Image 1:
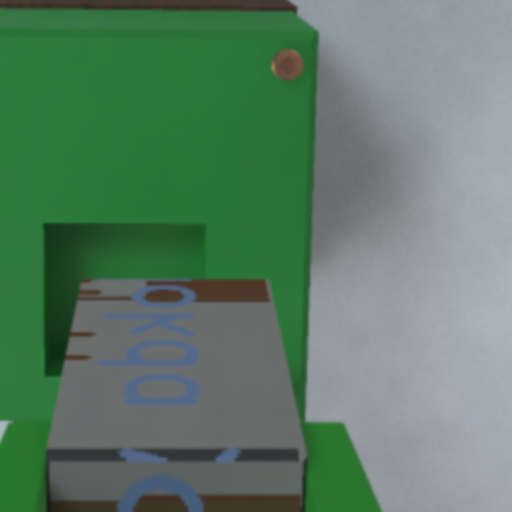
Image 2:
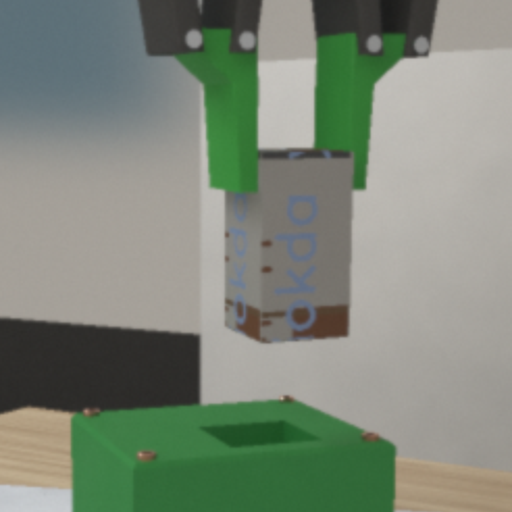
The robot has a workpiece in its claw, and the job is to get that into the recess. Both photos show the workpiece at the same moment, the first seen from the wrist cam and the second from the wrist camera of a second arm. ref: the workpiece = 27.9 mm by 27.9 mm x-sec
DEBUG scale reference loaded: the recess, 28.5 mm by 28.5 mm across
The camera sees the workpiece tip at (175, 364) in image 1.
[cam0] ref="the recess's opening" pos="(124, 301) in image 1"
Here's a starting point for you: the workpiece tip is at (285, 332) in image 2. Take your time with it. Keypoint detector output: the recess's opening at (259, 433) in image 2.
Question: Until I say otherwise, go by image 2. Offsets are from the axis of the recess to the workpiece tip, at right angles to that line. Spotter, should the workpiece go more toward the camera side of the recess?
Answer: Yes
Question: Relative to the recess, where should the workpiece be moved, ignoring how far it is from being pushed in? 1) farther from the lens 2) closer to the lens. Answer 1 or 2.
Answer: 2
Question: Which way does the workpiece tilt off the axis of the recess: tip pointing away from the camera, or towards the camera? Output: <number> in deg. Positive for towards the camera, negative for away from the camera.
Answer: -3
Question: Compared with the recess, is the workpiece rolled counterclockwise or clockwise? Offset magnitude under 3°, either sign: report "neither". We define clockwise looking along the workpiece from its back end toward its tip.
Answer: neither
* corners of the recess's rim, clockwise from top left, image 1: (43, 222), (206, 223), (203, 377), (44, 376)
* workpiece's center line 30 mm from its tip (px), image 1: (175, 465)
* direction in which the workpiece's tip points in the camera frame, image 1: [0.00, -0.23, 0.97]
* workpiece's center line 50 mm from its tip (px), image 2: (287, 160)
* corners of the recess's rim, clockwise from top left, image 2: (197, 427), (284, 420), (323, 439), (231, 447)
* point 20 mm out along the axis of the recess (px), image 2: (259, 366)
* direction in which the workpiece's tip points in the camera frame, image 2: [0.00, 0.98, 0.19]
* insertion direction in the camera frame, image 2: [0.00, 0.99, 0.14]
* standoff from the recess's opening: 29.9 mm
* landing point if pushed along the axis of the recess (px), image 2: (284, 431)
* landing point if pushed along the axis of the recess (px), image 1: (171, 299)
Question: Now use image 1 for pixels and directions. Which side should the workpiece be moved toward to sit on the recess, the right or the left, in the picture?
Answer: left
